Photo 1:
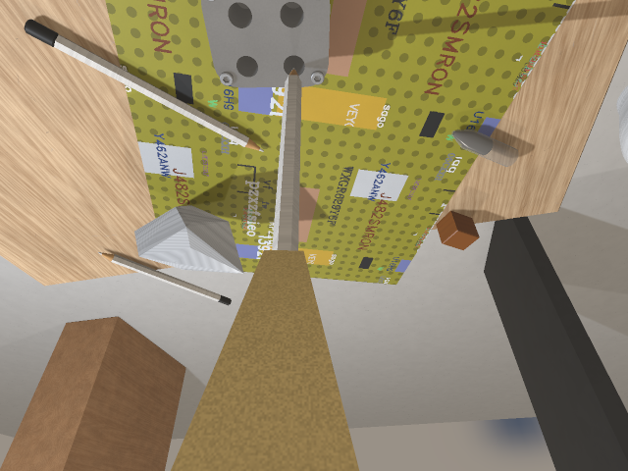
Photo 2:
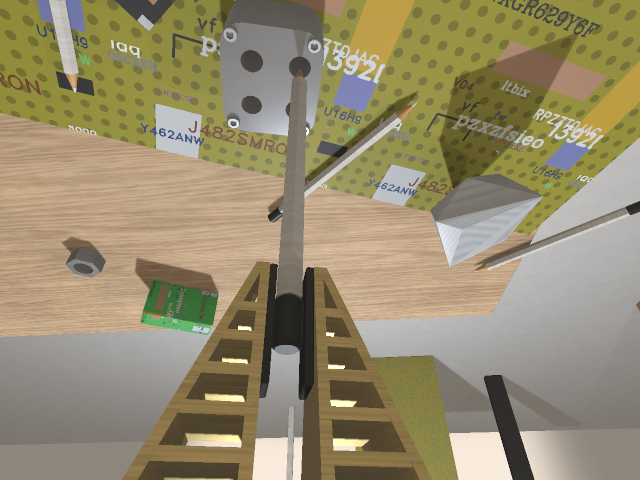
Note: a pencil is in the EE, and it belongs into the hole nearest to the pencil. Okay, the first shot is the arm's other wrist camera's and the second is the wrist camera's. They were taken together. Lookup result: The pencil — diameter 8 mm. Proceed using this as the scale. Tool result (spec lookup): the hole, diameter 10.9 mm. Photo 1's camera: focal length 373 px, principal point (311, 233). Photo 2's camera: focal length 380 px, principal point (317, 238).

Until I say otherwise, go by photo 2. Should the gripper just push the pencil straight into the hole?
Yes. It's lined up and straight, so slide it straight in.
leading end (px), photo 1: (294, 68)
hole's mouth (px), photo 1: (294, 66)
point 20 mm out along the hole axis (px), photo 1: (293, 86)
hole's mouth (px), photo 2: (299, 67)
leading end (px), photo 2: (299, 69)
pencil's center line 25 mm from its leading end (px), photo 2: (298, 96)
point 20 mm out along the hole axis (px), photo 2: (298, 88)
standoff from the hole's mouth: 2.3 mm
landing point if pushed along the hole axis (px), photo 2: (299, 67)
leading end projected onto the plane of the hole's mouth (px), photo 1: (294, 66)
